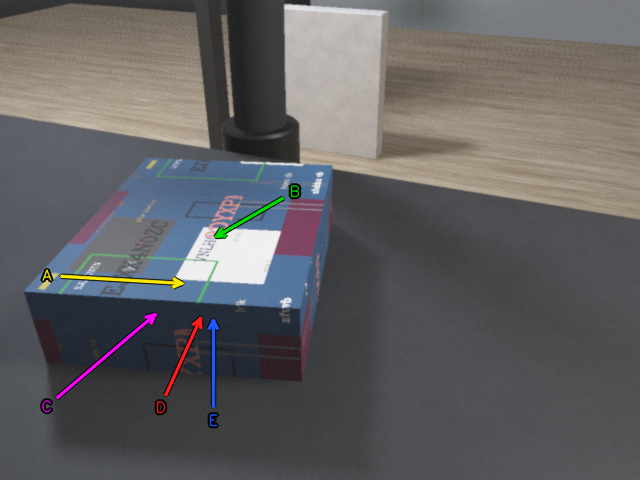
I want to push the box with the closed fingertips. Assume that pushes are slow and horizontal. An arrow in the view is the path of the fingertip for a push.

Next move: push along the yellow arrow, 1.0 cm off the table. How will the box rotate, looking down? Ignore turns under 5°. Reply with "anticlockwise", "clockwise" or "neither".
anticlockwise
